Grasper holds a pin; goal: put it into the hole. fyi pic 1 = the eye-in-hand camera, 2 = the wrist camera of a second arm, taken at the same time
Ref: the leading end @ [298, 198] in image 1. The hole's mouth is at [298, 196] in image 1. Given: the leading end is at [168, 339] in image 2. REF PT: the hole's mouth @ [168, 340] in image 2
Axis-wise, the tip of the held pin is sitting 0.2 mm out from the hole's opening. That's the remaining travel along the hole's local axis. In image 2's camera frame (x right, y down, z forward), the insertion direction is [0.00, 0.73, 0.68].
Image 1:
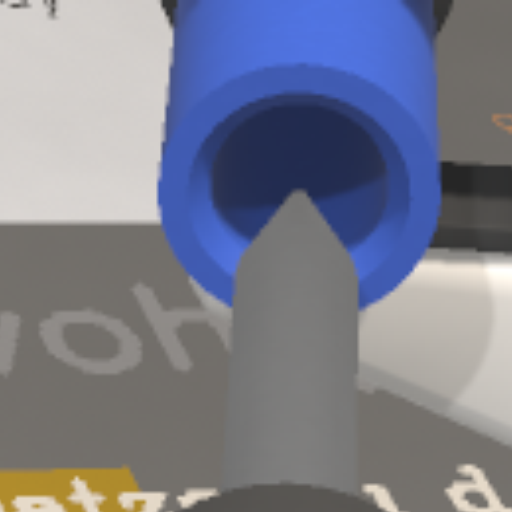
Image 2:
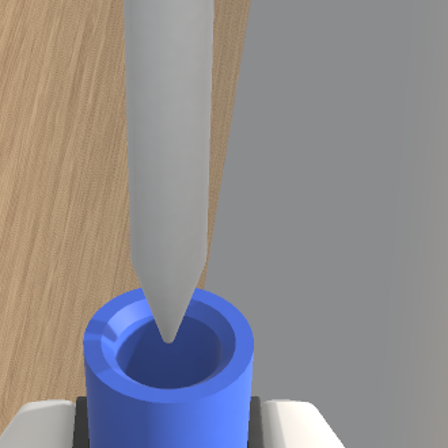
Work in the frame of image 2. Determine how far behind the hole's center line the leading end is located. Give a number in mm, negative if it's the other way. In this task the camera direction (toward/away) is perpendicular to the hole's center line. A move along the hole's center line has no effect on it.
0.0
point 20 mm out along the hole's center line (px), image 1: [291, 415]
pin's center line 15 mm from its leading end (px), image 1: [293, 358]
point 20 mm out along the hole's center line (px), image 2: [168, 118]
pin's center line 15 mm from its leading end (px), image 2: [168, 179]
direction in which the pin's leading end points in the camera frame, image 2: [0.00, 0.73, 0.68]
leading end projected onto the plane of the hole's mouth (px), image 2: [168, 340]
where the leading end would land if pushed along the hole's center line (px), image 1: [298, 196]
